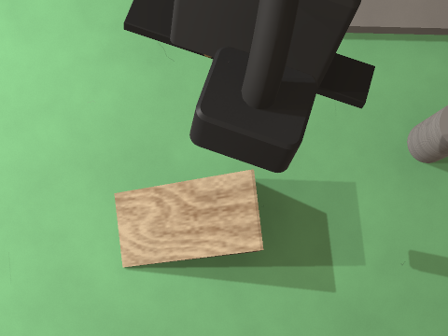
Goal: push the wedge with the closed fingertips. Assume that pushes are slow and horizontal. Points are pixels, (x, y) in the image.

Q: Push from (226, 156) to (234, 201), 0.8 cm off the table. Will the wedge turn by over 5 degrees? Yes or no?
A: Yes
